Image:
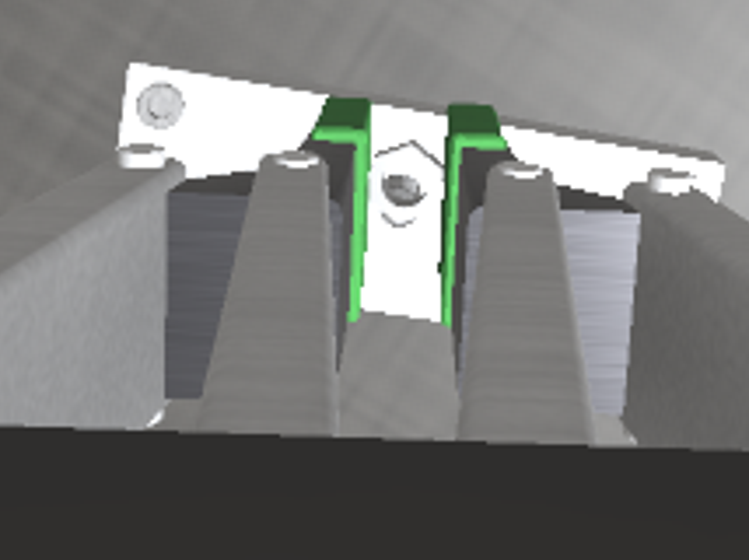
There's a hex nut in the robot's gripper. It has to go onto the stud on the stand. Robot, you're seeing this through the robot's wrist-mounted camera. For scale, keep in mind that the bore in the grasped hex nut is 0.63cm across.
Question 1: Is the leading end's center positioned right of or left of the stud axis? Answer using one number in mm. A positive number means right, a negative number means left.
1.2
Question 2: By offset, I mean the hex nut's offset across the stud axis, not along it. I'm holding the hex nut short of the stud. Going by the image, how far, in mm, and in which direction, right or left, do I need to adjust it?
1.2 mm, left
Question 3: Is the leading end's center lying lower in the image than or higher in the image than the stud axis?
higher
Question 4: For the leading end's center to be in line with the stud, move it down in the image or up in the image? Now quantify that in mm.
down, 4.6 mm
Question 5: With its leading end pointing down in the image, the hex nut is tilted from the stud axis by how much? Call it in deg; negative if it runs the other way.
1.6
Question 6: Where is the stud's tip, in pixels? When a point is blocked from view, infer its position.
(399, 208)
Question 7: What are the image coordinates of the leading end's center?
(407, 177)
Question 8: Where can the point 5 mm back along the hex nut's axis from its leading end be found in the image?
(404, 184)
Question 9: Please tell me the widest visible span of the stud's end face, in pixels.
42 px
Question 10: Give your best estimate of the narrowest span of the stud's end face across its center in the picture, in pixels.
39 px
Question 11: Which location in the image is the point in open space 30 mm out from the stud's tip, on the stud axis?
(395, 273)
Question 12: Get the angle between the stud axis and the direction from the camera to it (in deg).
14.7 deg
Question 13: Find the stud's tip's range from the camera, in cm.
17.8 cm
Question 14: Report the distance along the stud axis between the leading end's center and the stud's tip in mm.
Can't tell exactly when looking along the axis: about 0 to 8 mm. A look from the side would settle it.
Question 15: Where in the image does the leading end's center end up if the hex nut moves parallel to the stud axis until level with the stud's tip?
(407, 176)
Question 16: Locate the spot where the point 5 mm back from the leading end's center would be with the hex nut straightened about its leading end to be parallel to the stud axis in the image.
(407, 185)
